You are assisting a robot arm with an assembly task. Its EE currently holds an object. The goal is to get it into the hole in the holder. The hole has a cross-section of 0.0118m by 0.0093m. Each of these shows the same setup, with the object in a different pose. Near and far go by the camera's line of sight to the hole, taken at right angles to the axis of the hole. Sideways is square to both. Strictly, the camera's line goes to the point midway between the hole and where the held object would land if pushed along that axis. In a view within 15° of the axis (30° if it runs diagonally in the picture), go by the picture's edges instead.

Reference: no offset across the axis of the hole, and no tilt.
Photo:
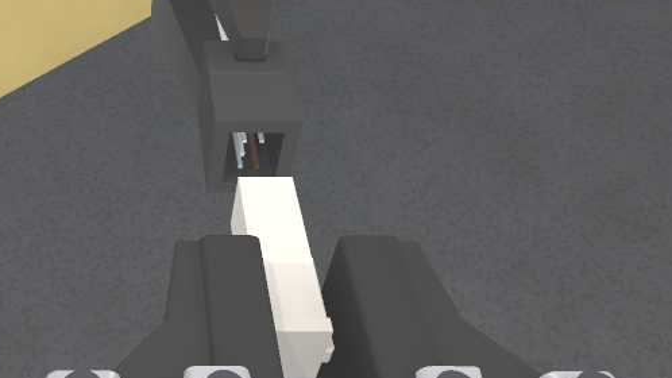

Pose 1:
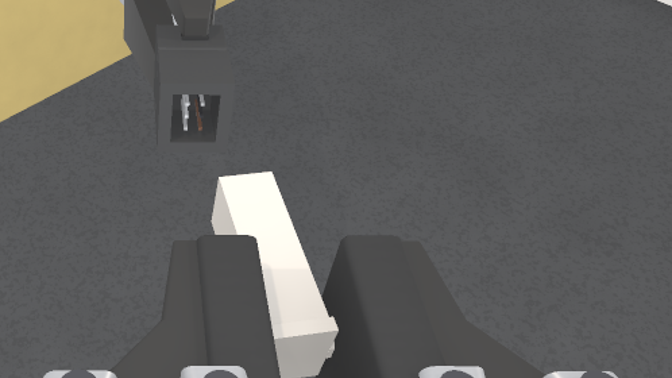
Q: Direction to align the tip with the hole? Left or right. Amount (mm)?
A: Left, 5.9 mm

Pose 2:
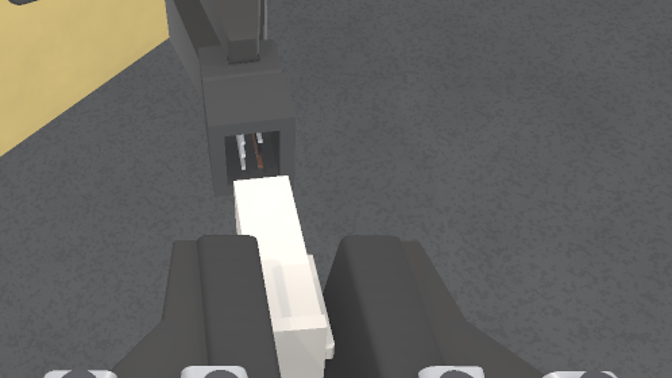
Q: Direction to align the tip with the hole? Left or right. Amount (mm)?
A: 0.0 mm

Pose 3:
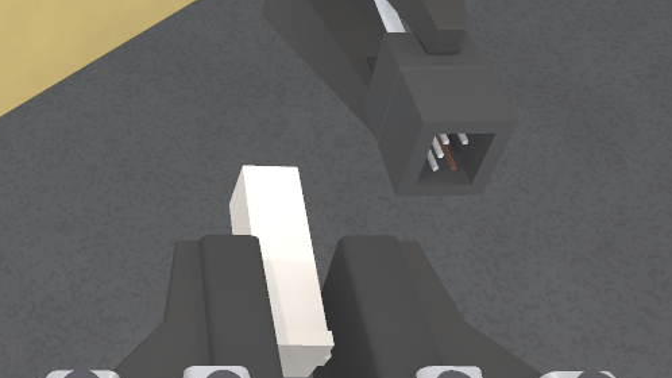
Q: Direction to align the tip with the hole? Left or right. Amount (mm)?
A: Right, 29.1 mm

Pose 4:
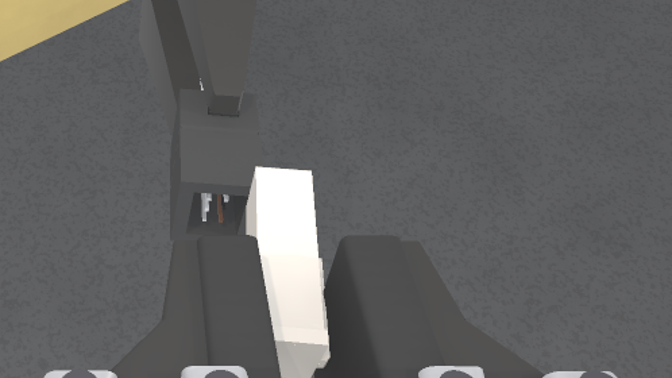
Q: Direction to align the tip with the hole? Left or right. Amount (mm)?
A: Left, 10.5 mm

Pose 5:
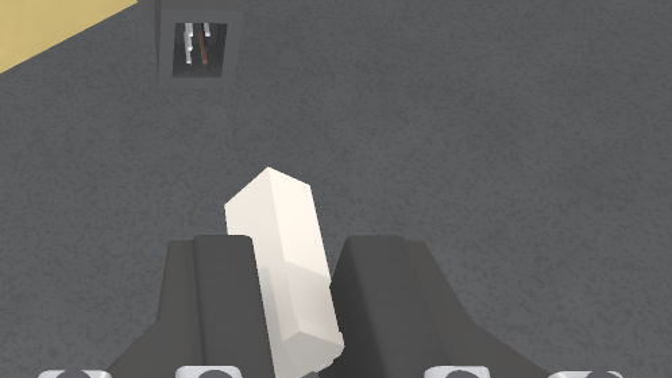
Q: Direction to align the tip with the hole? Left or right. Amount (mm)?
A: Left, 7.1 mm

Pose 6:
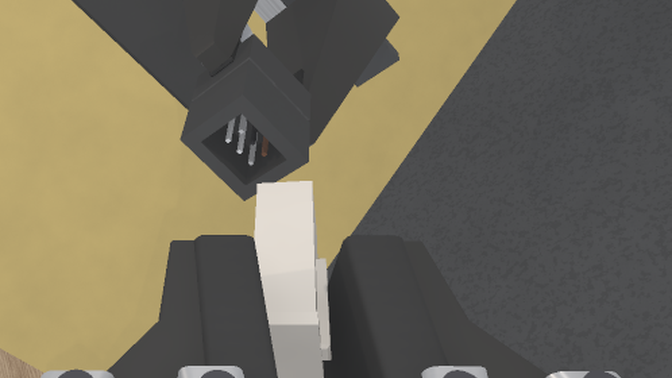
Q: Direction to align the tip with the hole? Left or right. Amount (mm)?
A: Left, 8.2 mm

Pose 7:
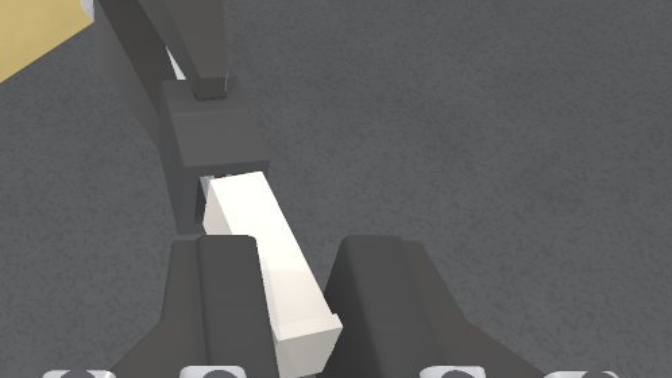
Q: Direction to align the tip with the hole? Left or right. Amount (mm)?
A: Left, 1.4 mm
